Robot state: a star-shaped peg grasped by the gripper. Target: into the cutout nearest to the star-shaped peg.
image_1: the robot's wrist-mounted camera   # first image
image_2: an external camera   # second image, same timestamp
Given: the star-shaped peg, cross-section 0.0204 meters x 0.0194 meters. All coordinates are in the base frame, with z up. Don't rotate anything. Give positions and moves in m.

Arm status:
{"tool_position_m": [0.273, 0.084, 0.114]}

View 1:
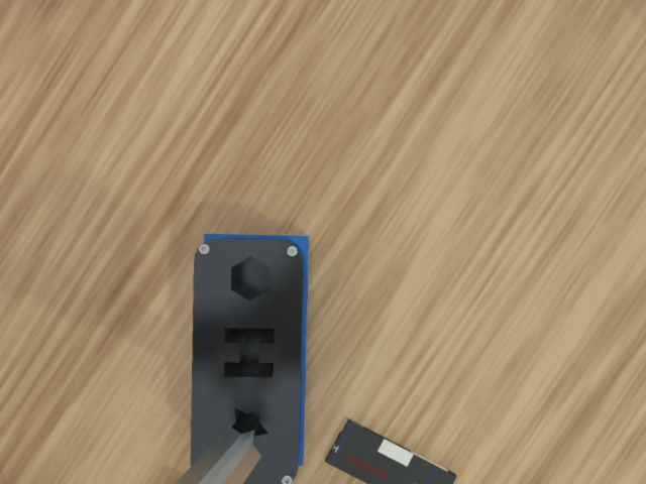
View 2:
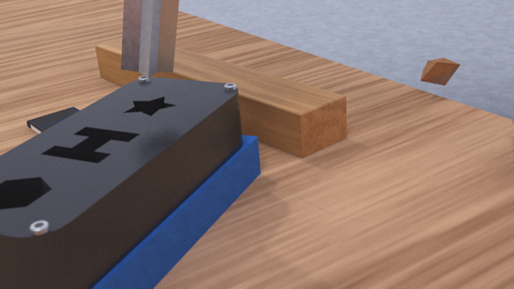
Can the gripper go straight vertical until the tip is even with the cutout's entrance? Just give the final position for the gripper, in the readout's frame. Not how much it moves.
[0.273, 0.084, 0.098]

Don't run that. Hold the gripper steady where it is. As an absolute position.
[0.273, 0.084, 0.114]
